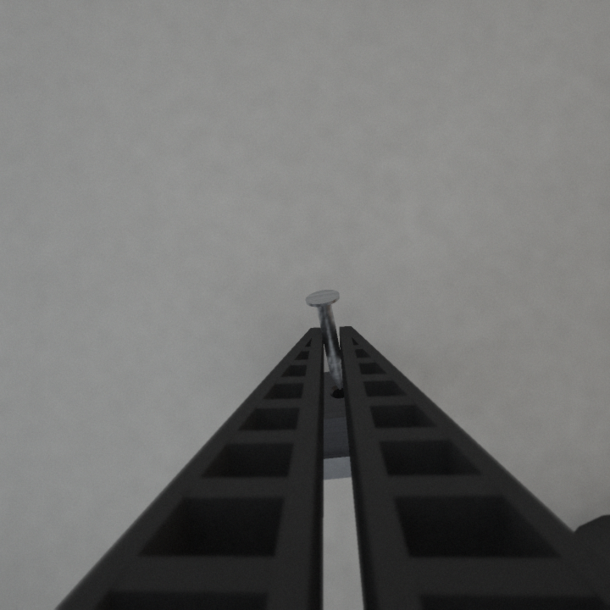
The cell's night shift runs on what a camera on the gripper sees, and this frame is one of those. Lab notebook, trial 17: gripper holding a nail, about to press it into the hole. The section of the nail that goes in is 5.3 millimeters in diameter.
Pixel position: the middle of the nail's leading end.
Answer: (340, 389)
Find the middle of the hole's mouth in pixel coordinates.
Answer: (340, 391)
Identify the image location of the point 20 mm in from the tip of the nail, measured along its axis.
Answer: (331, 344)
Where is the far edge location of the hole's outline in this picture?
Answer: (339, 386)
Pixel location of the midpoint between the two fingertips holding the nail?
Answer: (331, 340)
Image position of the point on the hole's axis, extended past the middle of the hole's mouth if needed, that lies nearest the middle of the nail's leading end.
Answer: (338, 377)
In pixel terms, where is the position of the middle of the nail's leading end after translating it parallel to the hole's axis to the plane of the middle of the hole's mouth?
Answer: (342, 402)
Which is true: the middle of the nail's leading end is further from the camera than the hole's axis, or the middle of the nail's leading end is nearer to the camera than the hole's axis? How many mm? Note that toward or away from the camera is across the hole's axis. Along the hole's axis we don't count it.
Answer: 7 mm nearer
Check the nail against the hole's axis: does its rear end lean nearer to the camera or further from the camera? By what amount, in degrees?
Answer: 0°
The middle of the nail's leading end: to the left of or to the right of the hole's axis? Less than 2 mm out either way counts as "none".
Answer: none
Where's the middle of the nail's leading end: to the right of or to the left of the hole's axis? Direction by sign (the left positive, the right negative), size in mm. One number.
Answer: 0
